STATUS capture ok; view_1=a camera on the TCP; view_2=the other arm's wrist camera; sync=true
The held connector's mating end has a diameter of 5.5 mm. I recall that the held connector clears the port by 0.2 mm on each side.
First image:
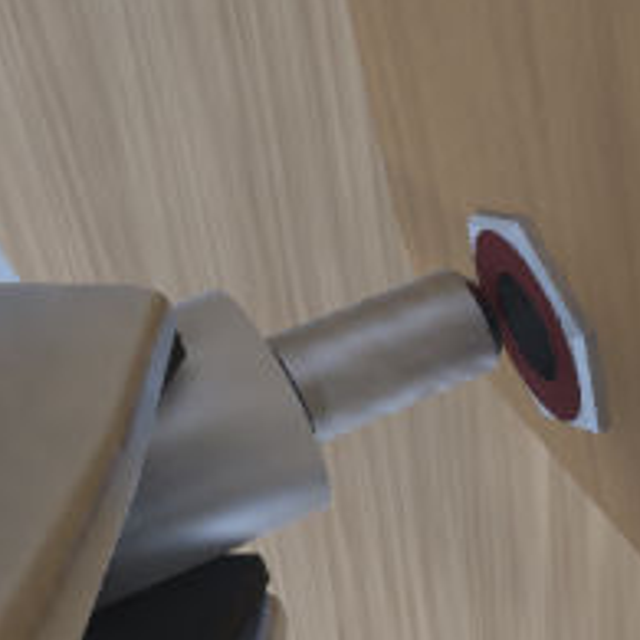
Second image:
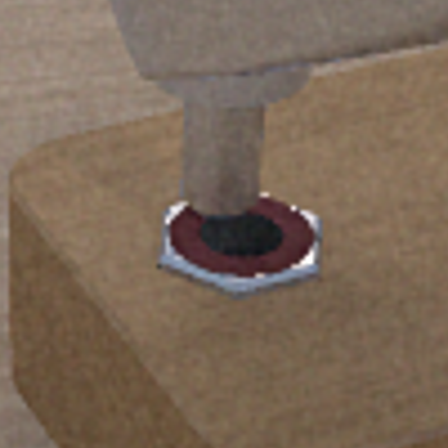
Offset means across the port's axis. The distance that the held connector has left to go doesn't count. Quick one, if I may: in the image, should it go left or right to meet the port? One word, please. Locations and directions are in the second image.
right
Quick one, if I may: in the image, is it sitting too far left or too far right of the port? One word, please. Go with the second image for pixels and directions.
left
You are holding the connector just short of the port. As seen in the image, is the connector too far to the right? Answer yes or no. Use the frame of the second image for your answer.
No
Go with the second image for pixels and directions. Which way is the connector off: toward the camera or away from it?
Away from the camera, 2 mm.
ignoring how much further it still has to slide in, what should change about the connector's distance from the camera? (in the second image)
make it closer
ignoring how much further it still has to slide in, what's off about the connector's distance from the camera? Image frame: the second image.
it's too far
